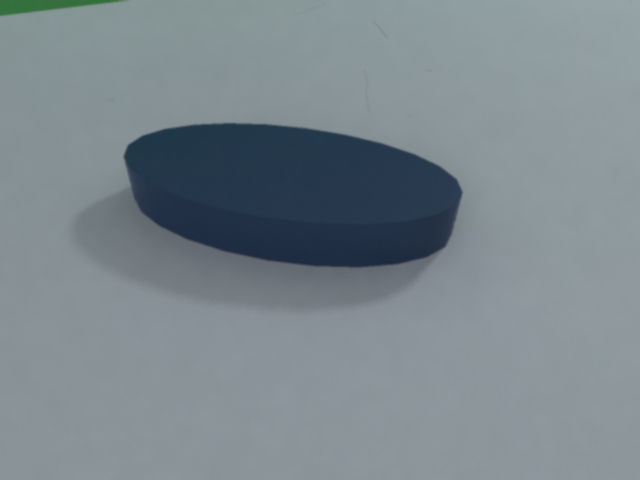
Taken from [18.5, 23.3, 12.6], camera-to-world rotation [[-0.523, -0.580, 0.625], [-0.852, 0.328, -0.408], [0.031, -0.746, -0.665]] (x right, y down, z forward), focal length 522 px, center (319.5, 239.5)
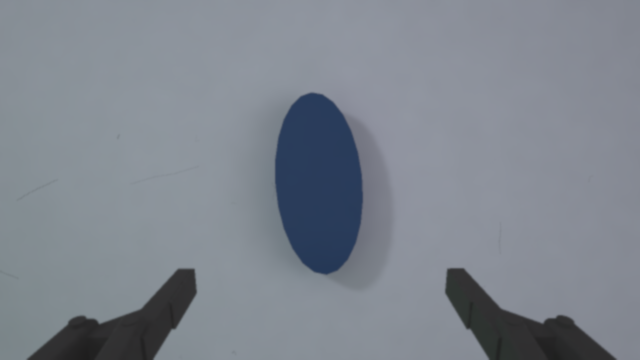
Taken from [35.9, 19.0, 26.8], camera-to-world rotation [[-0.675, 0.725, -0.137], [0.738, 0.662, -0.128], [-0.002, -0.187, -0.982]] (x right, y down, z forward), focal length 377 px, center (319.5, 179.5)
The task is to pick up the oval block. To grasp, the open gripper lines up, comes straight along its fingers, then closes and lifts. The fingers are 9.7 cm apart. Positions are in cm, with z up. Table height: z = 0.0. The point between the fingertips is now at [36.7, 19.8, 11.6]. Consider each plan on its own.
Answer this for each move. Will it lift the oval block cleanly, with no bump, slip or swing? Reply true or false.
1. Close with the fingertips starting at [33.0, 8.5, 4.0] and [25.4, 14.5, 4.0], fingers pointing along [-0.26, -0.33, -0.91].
false
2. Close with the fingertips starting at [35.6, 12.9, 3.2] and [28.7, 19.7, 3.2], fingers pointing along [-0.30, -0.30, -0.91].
false
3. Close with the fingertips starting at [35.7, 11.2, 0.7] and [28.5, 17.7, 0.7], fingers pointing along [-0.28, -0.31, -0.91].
true
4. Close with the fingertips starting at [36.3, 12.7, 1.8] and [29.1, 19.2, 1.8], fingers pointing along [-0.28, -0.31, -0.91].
true
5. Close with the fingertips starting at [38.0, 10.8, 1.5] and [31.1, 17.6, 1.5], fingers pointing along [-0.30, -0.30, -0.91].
false
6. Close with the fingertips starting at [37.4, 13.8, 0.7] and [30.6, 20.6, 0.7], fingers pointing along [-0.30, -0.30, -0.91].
true
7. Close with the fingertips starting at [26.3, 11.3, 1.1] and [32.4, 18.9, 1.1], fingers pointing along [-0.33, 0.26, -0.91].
false
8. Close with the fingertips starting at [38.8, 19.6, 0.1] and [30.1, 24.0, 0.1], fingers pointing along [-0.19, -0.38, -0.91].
false
